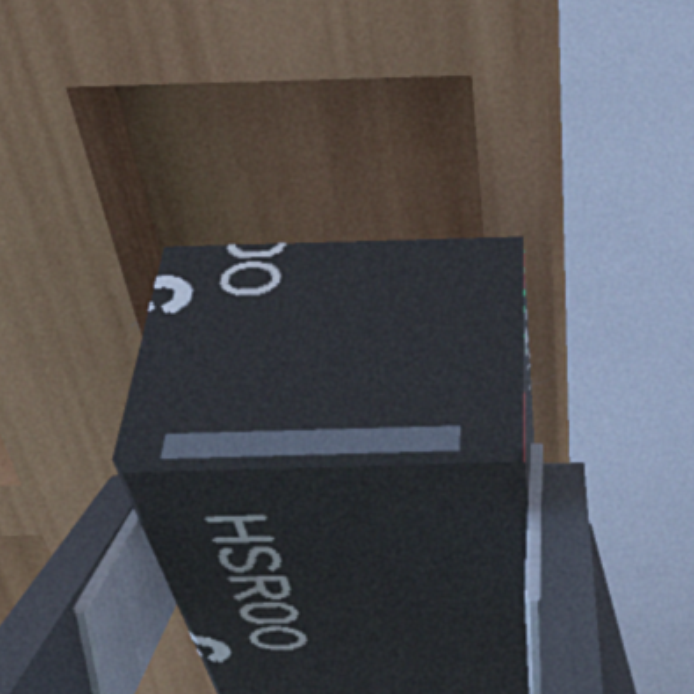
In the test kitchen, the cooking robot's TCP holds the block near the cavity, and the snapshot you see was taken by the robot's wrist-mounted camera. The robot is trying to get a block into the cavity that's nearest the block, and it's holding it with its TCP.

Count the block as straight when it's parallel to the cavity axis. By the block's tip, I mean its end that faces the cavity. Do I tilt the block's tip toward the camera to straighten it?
No.
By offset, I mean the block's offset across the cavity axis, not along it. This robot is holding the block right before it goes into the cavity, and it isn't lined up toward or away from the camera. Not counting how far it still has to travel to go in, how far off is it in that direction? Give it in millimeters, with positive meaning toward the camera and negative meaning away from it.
-2.8 mm
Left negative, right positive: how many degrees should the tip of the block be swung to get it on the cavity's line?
2°
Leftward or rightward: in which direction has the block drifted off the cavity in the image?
Rightward
